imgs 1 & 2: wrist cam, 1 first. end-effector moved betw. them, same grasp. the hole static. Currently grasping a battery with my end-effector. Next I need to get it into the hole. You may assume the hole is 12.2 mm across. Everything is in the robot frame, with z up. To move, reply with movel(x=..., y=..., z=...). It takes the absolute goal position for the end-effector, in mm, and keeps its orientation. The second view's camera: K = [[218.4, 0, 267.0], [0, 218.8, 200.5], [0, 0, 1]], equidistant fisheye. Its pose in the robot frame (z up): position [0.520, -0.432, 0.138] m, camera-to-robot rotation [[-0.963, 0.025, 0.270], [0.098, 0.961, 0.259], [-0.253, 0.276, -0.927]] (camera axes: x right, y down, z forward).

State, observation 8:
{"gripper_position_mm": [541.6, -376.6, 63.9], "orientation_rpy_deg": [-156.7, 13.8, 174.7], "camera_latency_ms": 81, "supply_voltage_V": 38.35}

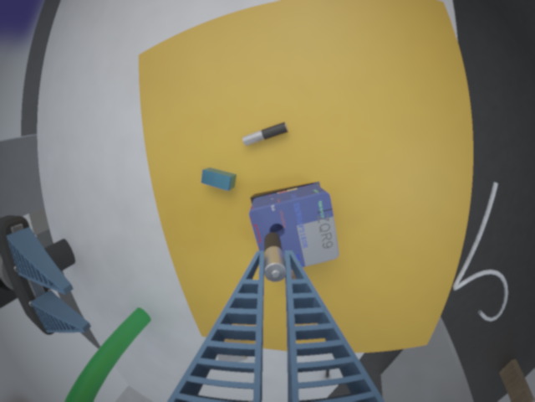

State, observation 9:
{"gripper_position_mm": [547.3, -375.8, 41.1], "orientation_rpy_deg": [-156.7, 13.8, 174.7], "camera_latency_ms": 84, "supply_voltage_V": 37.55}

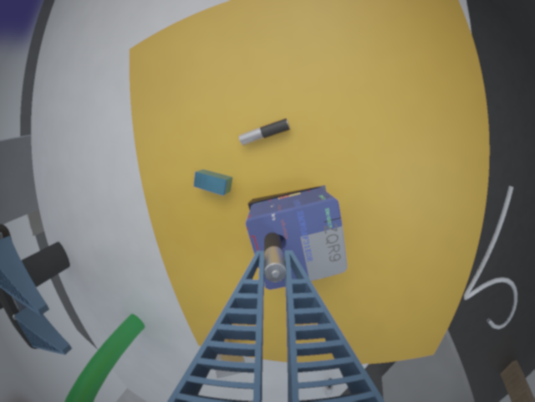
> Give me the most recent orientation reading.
[-156.7, 13.8, 174.7]

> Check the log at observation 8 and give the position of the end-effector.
[541.6, -376.6, 63.9]

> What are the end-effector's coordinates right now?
[547.3, -375.8, 41.1]
